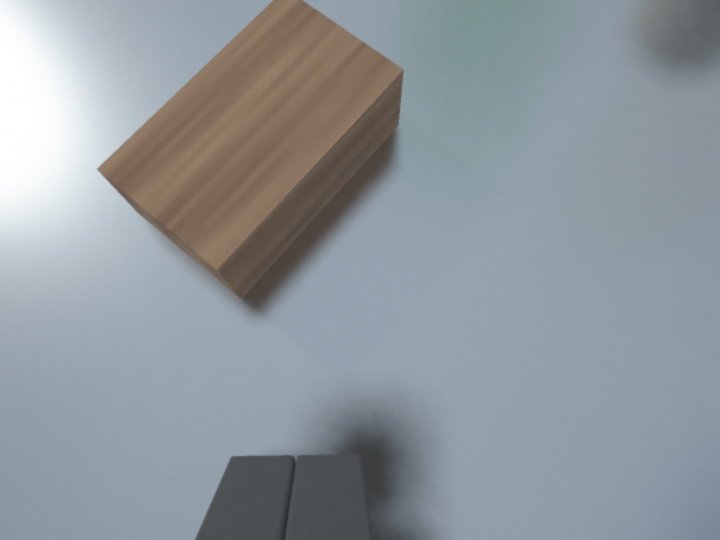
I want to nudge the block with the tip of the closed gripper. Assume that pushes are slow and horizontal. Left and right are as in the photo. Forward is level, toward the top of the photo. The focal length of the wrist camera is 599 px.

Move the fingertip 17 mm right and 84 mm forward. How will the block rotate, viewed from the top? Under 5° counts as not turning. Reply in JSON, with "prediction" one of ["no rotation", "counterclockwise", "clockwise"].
{"prediction": "counterclockwise"}
